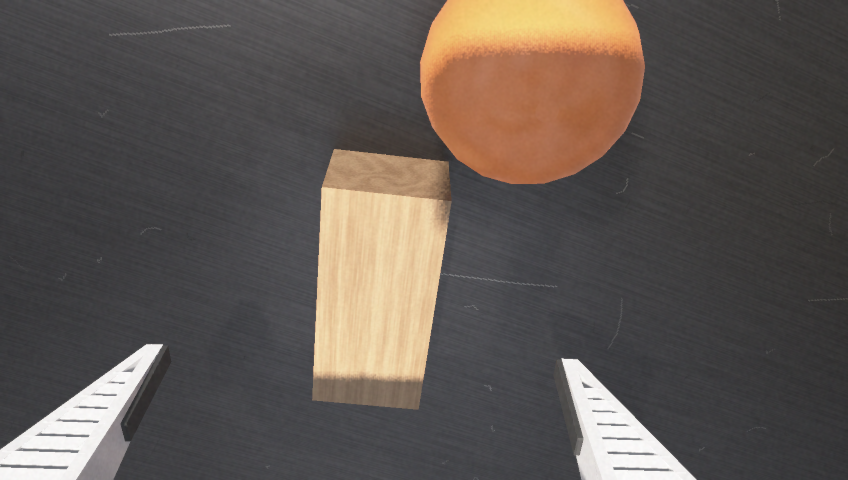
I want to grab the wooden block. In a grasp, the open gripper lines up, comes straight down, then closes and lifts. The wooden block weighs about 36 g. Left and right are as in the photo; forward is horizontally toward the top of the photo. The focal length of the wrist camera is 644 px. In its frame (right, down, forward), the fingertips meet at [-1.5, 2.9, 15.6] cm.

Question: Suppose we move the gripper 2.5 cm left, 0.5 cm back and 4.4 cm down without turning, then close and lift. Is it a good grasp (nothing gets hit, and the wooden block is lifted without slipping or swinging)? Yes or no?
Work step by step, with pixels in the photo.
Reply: Open fingertips: [138, 270] and [445, 281]
Their height above the table: 0.7 cm
Way in: clear.
The fingers overlap it by 1.8 cm from their tips.
Width at the pads: 3.2 cm
Once gripped, the pads press on it head-on.
Weight: about 36 g
Center of mass: [378, 284], 0.2 cm horizontally from the middle of where it's gripped
The pads can hold that.
Answer: Yes
